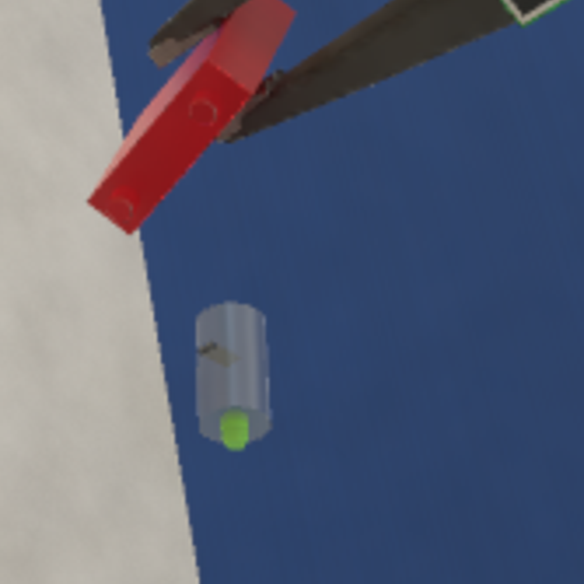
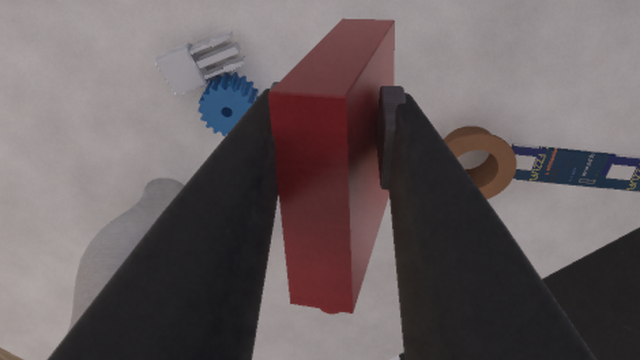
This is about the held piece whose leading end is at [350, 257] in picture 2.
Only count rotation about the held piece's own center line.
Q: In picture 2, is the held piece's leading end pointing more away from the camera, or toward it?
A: Away

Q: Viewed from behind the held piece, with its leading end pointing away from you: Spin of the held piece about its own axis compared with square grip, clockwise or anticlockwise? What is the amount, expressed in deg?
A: 13.7° clockwise

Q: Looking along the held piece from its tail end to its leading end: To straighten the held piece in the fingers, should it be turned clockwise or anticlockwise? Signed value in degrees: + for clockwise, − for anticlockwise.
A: -13.7

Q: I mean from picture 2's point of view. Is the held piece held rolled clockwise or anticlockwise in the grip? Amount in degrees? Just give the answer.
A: 13.7° clockwise

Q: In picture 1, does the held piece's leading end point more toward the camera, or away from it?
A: Toward

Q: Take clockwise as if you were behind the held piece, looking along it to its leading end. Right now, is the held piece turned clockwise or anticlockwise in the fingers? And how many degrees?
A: 13.7° clockwise
